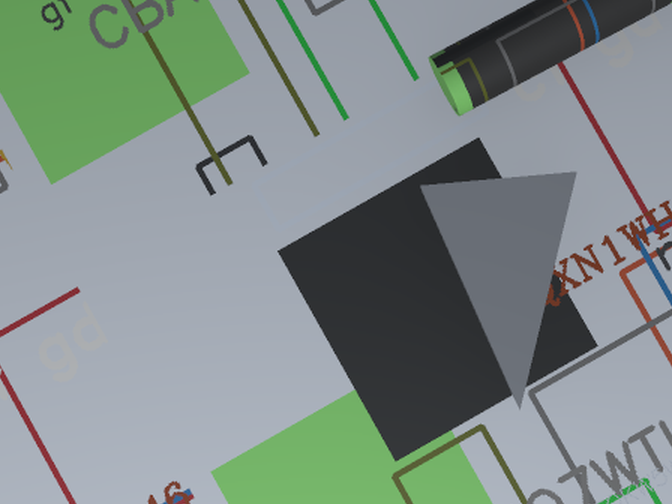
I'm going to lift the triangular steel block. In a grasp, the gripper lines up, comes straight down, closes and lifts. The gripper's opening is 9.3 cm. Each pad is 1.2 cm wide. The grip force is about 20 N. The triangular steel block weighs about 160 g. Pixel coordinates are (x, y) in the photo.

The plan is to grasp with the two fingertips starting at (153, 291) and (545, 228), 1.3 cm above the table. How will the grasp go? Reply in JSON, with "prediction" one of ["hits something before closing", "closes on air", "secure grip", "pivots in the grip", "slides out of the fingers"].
{"prediction": "hits something before closing"}
